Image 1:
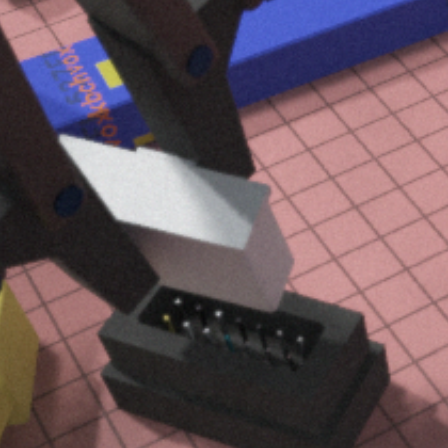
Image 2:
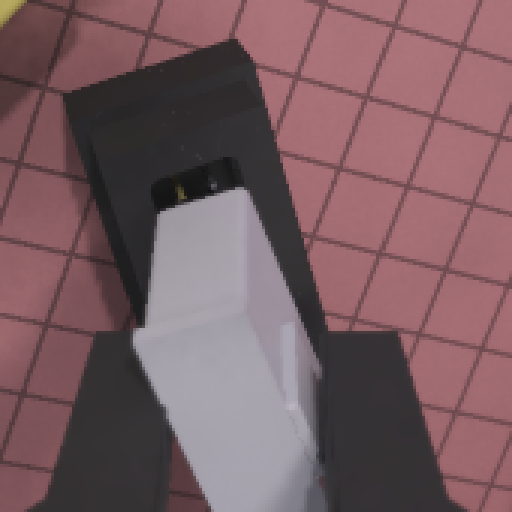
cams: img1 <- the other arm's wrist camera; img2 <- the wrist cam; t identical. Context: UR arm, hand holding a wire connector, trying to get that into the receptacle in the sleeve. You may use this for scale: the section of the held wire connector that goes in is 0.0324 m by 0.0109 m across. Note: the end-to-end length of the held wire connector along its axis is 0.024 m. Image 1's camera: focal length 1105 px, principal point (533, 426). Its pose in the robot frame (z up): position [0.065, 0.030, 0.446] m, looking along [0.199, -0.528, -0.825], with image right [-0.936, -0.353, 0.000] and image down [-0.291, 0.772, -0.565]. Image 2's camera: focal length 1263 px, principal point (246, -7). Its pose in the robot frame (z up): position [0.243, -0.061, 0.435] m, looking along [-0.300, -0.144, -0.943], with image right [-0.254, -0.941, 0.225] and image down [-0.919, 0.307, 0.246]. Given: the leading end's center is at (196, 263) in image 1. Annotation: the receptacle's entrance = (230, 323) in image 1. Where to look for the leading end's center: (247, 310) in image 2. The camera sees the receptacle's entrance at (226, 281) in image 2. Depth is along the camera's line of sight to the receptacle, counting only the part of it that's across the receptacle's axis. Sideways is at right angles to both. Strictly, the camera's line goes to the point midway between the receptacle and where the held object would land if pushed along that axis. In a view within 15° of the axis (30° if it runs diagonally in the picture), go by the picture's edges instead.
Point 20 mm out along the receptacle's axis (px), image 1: (203, 245)
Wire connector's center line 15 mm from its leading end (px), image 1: (168, 219)
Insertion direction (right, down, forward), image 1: [0.00, 0.56, 0.83]
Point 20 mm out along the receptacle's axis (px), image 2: (263, 363)
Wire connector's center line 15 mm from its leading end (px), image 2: (248, 399)
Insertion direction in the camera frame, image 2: [-0.22, -0.25, 0.94]
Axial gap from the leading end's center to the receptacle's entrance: 1.38 cm
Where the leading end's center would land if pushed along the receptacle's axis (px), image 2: (223, 257)
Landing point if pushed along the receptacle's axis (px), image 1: (216, 315)

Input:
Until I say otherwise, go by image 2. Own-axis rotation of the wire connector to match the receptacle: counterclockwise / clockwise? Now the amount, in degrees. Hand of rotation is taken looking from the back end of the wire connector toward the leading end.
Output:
Clockwise, 5°

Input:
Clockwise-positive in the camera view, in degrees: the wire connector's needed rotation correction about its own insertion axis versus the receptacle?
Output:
5°

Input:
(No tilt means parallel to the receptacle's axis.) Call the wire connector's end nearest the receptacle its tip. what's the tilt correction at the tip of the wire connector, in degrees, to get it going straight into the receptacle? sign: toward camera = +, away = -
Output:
-3°

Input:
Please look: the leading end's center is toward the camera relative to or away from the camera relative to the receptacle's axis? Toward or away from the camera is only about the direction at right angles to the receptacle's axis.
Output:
Toward

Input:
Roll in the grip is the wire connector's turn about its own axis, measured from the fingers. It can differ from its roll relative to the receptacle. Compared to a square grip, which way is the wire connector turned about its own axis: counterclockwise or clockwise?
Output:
Counterclockwise

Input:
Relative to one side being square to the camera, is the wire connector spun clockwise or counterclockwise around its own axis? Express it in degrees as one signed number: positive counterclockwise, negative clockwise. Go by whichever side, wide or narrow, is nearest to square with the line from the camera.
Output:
+19
